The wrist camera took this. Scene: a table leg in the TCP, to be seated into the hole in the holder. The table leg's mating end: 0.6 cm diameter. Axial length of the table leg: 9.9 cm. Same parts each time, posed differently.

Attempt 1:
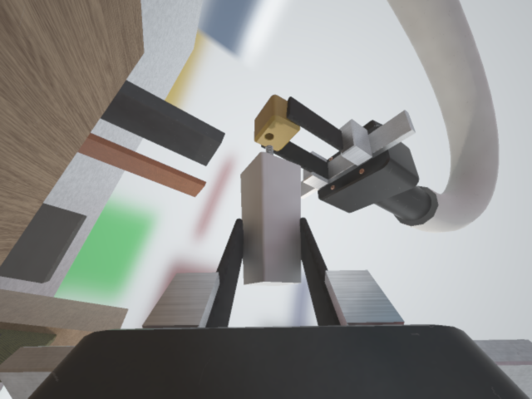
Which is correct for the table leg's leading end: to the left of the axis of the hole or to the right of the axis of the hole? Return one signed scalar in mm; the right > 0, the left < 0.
0.0
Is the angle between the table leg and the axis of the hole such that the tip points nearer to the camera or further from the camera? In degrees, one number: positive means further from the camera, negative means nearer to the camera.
0.0
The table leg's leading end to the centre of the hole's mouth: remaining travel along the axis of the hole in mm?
10.7 mm

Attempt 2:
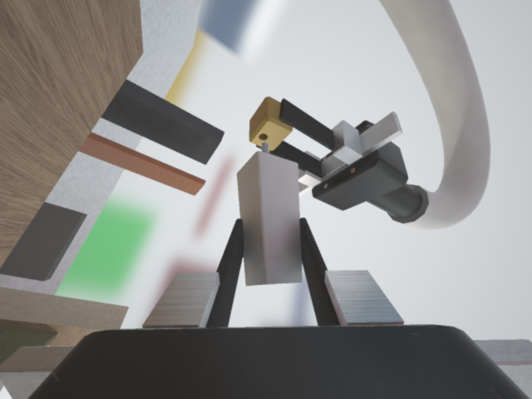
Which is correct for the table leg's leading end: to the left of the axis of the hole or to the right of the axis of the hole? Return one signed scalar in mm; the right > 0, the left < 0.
1.3
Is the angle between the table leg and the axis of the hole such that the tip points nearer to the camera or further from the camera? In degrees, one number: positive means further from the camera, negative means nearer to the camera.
-2.9
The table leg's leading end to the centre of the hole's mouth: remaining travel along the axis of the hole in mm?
15.8 mm

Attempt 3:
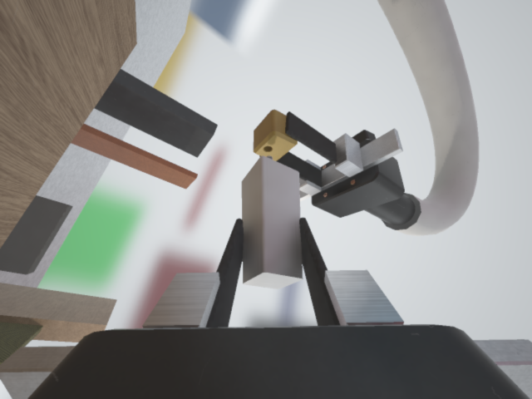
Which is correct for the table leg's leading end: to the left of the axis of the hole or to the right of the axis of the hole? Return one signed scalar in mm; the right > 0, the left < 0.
0.9
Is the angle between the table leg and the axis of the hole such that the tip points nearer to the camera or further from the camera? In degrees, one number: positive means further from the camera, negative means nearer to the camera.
12.6
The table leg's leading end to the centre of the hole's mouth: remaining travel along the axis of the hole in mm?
8.4 mm

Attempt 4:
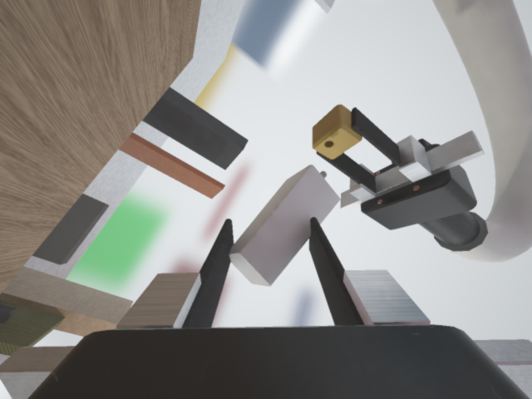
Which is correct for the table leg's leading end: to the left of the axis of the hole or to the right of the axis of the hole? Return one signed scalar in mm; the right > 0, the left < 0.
-4.8
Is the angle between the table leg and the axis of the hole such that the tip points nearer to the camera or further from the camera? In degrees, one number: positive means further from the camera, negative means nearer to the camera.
19.5
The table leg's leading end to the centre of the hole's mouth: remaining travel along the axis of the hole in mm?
21.1 mm

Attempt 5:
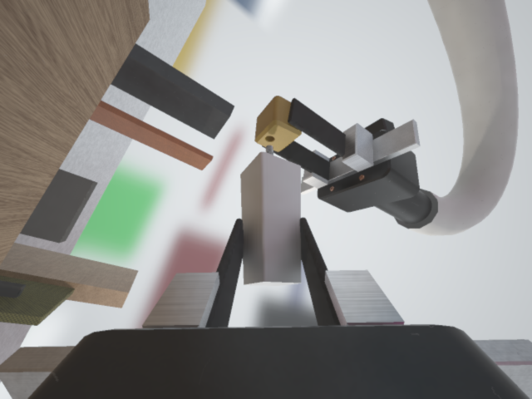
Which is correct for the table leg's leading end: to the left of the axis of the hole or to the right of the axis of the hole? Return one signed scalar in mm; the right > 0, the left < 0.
0.2
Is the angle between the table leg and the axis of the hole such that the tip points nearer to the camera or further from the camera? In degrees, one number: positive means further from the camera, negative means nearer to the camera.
7.0
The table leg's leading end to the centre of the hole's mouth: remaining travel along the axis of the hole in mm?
7.7 mm

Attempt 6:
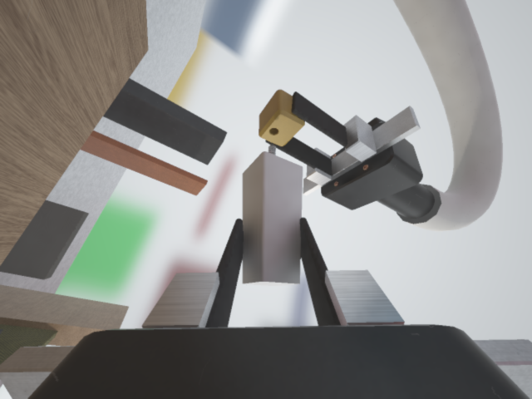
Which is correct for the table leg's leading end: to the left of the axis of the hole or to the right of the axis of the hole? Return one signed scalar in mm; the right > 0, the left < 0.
-1.6
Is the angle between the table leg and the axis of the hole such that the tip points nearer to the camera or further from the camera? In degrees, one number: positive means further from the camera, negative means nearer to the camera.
0.0
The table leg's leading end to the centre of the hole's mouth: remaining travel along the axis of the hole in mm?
15.0 mm
